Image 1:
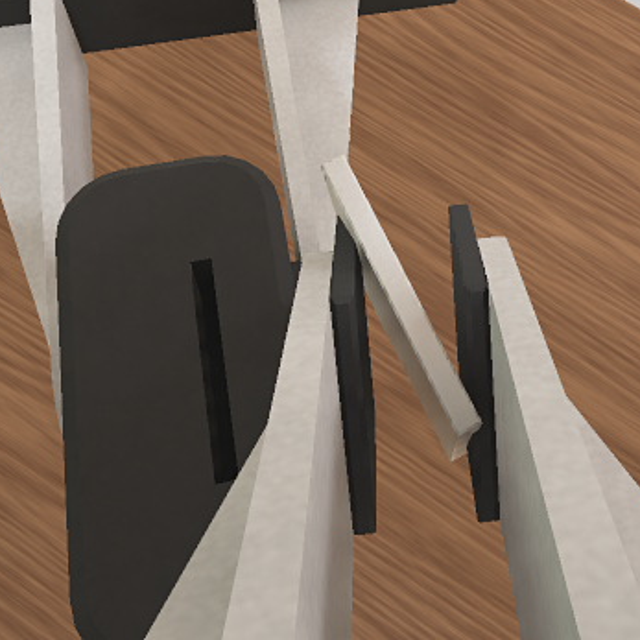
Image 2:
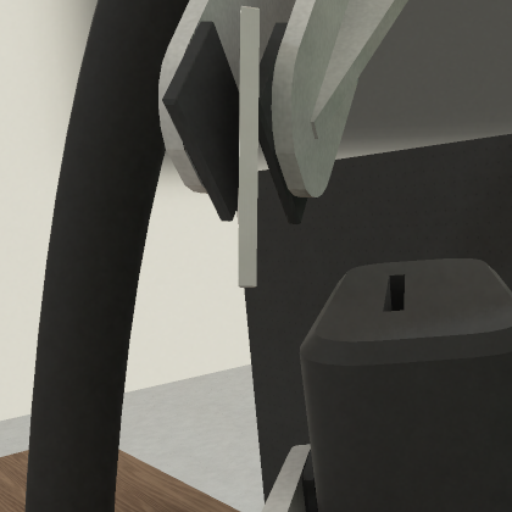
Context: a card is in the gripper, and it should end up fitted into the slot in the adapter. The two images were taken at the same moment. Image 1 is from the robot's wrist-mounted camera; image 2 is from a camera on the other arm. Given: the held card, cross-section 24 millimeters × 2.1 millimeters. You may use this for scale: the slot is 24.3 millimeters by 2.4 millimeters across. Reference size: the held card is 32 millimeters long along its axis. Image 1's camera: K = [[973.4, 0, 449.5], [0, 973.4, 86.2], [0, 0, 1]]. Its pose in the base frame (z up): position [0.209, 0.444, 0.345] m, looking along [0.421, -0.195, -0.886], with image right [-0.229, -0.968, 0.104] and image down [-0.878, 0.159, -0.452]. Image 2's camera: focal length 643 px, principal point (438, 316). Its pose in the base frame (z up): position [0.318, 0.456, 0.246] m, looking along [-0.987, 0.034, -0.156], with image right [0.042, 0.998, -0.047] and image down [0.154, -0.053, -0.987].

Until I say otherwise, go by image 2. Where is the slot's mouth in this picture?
(395, 290)

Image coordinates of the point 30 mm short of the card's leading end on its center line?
(248, 51)

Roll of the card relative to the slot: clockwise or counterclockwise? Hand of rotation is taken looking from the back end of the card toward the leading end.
Counterclockwise

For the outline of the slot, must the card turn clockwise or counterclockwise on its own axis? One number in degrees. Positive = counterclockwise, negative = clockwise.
-15

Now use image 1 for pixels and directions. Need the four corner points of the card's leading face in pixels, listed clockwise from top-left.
(350, 260), (366, 252), (468, 452), (450, 462)

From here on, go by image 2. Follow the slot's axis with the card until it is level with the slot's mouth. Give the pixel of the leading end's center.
(248, 295)

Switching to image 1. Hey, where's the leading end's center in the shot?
(406, 352)

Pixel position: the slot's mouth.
(213, 364)

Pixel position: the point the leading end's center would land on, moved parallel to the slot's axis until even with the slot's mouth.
(405, 358)

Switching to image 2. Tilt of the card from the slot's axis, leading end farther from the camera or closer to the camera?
Closer

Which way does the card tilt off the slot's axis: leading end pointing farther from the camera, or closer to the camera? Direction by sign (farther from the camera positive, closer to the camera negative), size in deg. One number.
-5

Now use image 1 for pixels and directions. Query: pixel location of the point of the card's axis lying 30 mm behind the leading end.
(397, 292)

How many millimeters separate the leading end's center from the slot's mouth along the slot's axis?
2 mm

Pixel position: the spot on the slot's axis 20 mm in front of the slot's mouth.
(190, 302)

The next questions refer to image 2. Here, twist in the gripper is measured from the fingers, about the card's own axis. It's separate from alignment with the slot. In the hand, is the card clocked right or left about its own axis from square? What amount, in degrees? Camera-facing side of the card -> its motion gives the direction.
Right, 23°

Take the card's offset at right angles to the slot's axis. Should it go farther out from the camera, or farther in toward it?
Farther in toward the camera, 7 mm.

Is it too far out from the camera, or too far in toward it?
Too far out from the camera, 7 mm.

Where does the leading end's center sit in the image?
(246, 279)

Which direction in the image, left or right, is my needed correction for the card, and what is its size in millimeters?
Right, 20 mm

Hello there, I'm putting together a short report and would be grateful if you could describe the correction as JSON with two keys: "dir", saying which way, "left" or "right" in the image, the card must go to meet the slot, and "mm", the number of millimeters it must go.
{"dir": "right", "mm": 20}
